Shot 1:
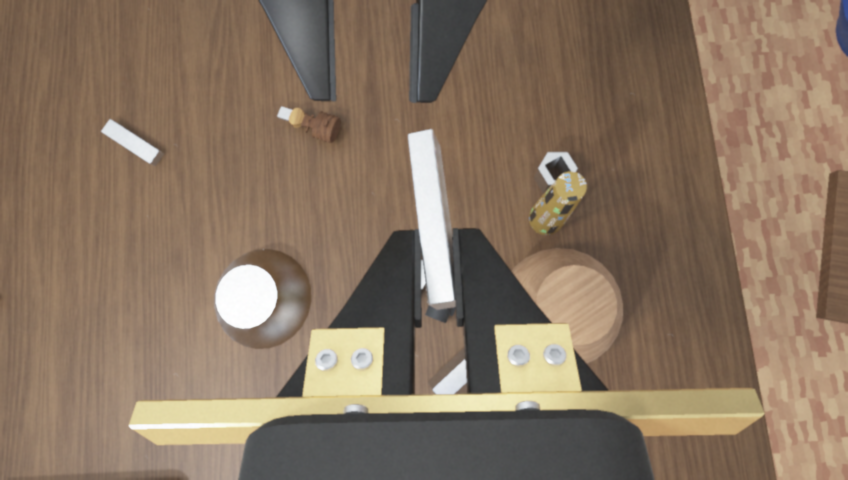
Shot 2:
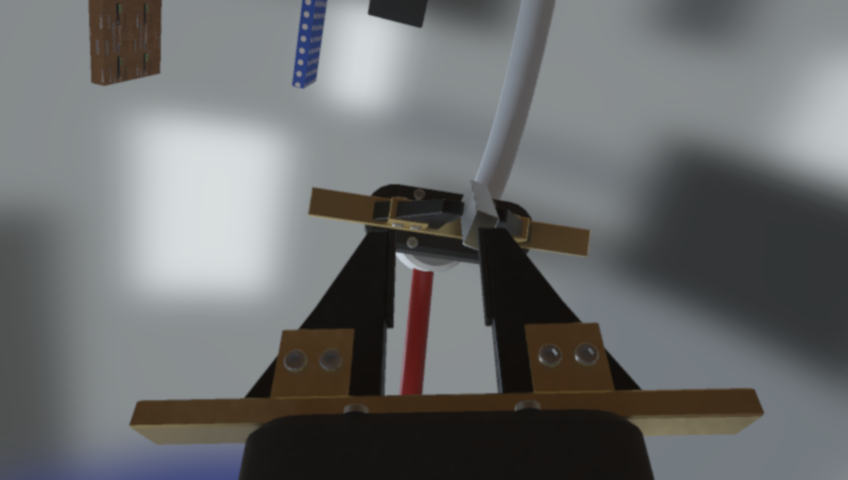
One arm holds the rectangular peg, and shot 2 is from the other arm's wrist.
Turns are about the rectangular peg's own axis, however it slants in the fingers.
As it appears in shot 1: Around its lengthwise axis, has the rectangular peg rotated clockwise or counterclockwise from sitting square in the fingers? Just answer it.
Counterclockwise
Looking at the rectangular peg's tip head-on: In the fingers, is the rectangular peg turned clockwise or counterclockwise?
Clockwise
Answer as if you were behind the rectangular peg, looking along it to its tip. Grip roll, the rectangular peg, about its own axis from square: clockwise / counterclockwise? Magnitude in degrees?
Counterclockwise, 11°
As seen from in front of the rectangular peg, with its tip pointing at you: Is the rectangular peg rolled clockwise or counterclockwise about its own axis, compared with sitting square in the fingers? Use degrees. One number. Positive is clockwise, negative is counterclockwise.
11
